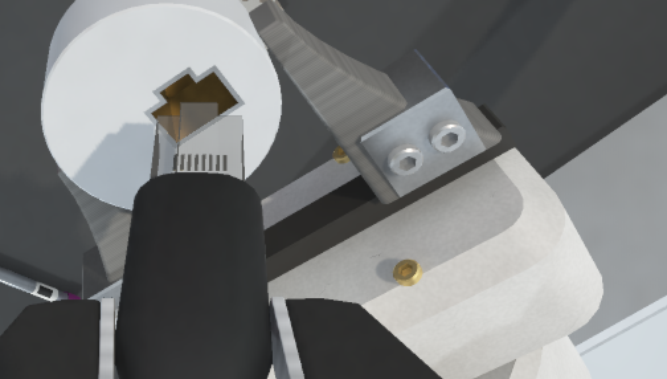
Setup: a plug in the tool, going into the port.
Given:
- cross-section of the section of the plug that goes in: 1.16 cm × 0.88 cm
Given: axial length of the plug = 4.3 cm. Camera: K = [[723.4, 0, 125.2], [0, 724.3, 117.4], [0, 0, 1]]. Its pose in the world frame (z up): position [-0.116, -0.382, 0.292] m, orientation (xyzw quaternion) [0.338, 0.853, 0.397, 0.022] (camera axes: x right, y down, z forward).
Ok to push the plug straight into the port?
Not yet. Tilt the plug's rear end 9° right and 3° towards the camera, pivoting on its tip. Turn it 33° counterclockwise, as seen from its rear end. Move the plug 4.0 mm away from the camera. Then slide it straight in.

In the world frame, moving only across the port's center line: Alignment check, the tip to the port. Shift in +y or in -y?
+y

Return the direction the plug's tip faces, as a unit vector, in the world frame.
[-0.16, 0.33, -0.93]

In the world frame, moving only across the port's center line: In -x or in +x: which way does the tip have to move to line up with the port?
+x

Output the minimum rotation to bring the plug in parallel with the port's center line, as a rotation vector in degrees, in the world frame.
[-1, -9, -3]

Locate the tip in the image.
(200, 134)

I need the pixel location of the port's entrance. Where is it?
(194, 108)

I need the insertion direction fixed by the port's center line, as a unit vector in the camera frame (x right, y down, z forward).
[-0.03, -0.51, 0.86]

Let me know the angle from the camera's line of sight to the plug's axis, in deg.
37°

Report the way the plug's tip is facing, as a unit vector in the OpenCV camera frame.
[0.11, -0.58, 0.81]

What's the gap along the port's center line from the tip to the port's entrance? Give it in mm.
14.2 mm

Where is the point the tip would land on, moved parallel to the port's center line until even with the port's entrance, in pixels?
(189, 86)
